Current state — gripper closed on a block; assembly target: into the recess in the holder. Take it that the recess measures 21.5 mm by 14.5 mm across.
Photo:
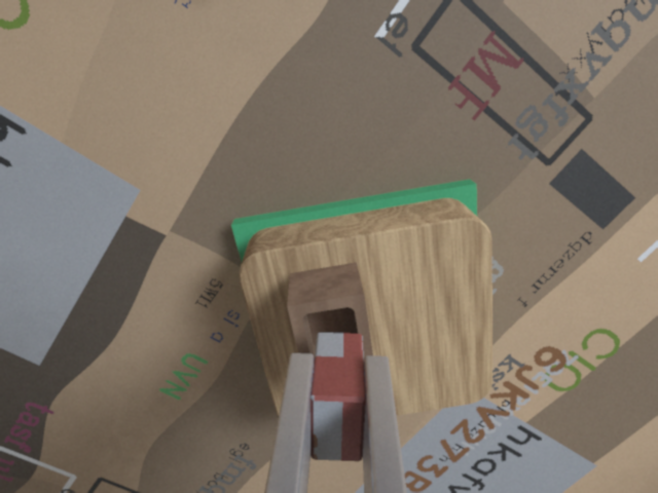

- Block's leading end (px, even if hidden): [338, 360]
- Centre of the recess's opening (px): [333, 342]
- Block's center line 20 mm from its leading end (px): [337, 419]
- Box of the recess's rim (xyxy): [301, 306, 363, 376]
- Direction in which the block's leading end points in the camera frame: [0.04, -0.40, 0.91]
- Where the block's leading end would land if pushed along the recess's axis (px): [337, 343]
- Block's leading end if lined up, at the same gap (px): [335, 359]

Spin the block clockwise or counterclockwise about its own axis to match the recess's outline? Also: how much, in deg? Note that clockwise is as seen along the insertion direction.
Counterclockwise, 10°

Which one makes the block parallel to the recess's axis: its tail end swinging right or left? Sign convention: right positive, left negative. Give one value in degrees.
5

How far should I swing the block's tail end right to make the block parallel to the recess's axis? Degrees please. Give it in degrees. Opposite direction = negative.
5
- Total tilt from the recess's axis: 5°
